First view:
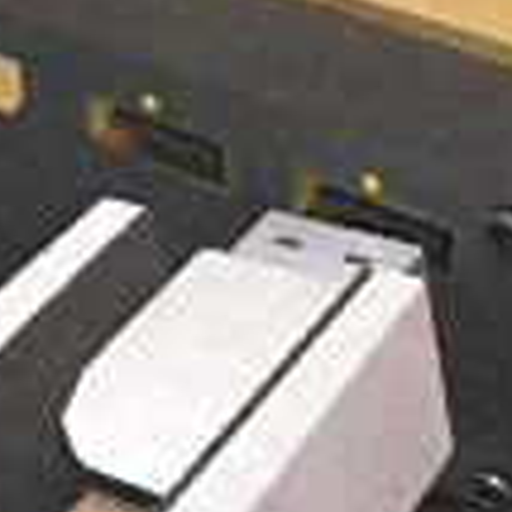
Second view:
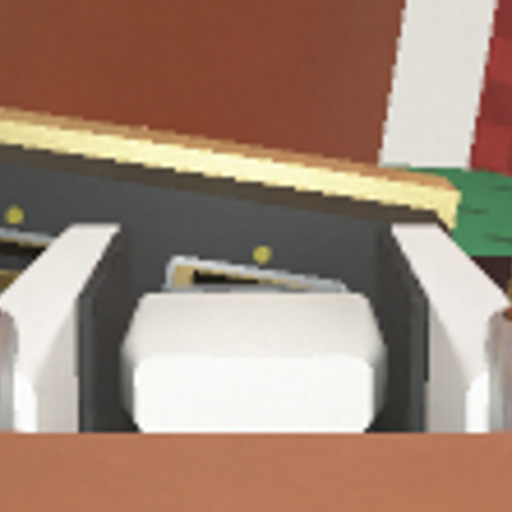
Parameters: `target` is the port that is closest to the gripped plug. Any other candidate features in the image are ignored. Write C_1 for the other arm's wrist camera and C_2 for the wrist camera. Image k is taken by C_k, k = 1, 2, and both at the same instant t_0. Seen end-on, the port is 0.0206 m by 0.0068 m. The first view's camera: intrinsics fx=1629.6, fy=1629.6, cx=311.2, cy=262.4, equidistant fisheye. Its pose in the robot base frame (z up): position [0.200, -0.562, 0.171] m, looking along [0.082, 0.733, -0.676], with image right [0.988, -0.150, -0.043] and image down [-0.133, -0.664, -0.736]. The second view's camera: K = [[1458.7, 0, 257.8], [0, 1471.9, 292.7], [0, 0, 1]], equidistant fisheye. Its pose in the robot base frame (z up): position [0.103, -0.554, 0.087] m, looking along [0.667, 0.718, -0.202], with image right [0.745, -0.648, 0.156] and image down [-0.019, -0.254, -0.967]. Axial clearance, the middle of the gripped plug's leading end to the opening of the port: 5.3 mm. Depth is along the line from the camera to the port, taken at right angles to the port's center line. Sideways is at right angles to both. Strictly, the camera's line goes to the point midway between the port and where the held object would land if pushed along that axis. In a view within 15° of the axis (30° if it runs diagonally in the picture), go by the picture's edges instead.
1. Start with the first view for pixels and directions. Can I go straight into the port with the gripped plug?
Not yet. Roll the gripped plug 9° clockwise, as seen from its back end. Then guide it straight in.
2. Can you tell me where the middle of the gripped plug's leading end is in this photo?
(349, 250)
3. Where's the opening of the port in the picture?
(373, 223)
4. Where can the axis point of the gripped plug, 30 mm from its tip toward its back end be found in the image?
(193, 424)
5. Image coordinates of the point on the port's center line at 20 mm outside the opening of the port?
(276, 332)
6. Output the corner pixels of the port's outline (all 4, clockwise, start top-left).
(295, 172), (453, 231), (453, 276), (298, 216)
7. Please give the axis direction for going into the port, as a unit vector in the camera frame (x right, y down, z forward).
[0.53, -0.59, 0.61]
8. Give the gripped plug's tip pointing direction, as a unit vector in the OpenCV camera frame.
[0.53, -0.59, 0.61]
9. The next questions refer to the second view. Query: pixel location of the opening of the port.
(254, 303)
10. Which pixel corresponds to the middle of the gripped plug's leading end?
(254, 312)
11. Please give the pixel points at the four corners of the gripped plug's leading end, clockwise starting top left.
(169, 285), (339, 285), (338, 338), (169, 338)
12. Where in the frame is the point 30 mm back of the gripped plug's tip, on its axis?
(253, 378)
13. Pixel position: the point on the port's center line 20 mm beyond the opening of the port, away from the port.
(253, 342)
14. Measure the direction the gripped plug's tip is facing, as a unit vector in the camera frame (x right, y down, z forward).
[0.00, -0.21, 0.98]
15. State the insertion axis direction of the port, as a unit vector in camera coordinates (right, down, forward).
[0.00, -0.20, 0.98]
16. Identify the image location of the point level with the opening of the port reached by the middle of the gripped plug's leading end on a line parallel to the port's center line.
(254, 302)
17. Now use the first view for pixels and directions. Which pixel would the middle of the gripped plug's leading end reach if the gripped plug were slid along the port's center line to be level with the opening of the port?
(373, 223)
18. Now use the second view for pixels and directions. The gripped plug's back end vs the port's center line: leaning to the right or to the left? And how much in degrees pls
0°
